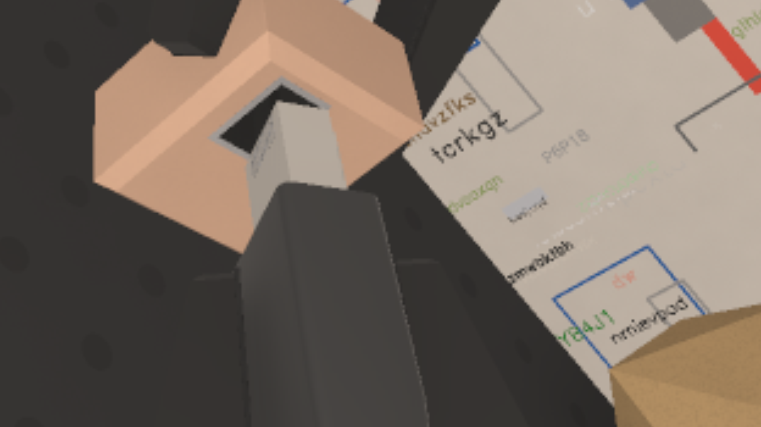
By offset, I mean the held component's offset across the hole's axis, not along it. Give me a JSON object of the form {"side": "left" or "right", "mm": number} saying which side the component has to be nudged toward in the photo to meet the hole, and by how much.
{"side": "left", "mm": 2}
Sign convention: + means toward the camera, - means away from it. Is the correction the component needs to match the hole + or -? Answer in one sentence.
The correction is -.
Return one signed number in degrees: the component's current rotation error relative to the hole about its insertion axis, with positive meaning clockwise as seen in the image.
-23
